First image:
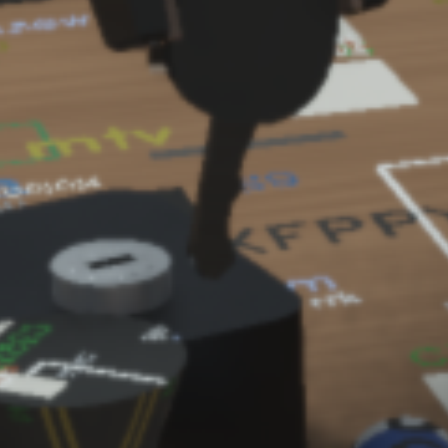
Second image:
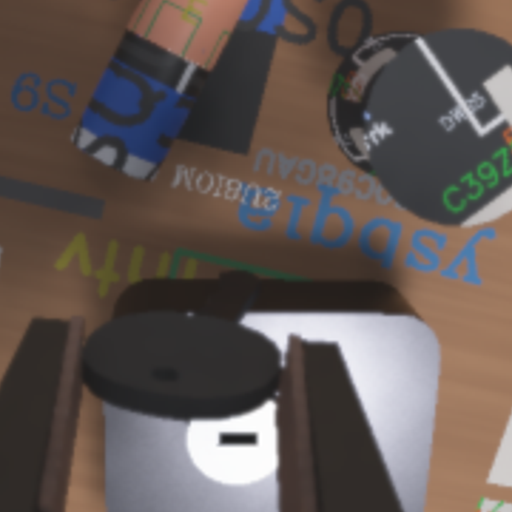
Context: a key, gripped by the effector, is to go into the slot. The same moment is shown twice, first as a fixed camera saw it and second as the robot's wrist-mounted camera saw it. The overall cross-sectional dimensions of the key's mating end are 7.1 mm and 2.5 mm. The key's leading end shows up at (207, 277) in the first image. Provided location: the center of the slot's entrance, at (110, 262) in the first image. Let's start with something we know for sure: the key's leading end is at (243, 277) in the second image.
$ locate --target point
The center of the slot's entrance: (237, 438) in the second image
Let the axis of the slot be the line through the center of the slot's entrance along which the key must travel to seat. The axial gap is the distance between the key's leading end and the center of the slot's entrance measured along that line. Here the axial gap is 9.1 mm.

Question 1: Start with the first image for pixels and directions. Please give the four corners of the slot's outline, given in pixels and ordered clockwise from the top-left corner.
(84, 264), (128, 254), (137, 260), (92, 270)
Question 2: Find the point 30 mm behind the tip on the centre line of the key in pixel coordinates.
(243, 78)
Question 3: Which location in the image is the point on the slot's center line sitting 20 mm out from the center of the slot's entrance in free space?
(103, 141)
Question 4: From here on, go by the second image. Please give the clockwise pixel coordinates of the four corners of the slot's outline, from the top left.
(217, 430), (258, 431), (258, 446), (216, 446)
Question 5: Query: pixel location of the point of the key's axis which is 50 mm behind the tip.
(152, 404)
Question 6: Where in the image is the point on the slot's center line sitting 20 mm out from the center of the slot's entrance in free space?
(244, 485)
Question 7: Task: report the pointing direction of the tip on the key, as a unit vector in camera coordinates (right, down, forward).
[0.28, -0.32, 0.90]
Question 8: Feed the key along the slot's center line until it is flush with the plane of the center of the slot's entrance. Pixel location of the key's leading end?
(240, 264)
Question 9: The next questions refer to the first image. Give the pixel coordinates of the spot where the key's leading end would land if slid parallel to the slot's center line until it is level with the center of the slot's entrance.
(210, 333)
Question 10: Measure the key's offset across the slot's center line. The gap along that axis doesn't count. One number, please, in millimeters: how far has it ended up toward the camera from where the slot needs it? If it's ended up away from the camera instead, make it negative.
+30.1 mm
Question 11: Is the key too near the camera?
Yes
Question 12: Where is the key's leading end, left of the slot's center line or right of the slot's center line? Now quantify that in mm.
right, 14.6 mm
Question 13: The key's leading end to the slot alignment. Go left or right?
left
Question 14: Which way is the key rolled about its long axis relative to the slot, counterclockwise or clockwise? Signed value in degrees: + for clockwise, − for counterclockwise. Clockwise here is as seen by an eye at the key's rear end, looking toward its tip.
4
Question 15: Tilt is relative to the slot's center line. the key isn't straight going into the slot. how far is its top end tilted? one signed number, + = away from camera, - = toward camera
+12°
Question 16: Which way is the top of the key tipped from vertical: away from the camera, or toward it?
away
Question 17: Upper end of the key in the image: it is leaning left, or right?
right
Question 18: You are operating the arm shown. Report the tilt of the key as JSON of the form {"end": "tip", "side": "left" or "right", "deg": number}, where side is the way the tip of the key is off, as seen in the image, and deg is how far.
{"end": "tip", "side": "left", "deg": 13}
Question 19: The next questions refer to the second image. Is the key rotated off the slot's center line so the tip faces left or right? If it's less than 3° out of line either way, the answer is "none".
right
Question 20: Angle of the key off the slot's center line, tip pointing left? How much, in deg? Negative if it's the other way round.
-17
